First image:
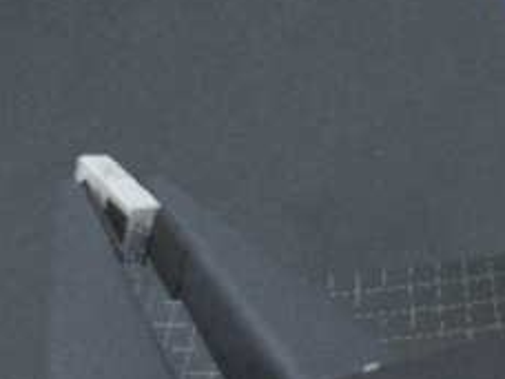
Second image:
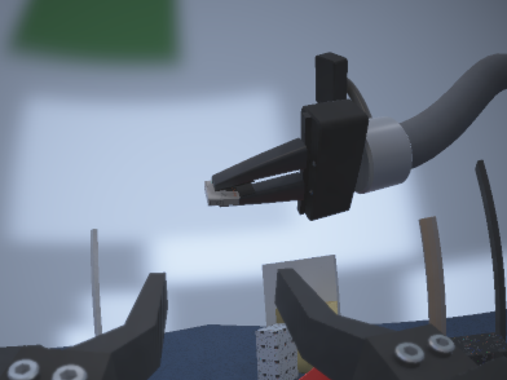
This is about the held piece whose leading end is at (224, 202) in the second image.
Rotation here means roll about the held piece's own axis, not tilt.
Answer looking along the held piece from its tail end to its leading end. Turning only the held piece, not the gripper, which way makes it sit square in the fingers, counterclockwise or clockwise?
Clockwise
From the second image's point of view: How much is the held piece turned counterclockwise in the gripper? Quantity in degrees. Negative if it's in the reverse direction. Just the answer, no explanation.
-13.9
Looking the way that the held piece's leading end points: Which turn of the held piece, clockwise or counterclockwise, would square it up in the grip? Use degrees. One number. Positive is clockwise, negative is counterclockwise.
13.9
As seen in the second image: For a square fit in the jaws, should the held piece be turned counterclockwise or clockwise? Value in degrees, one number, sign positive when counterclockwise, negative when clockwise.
13.9
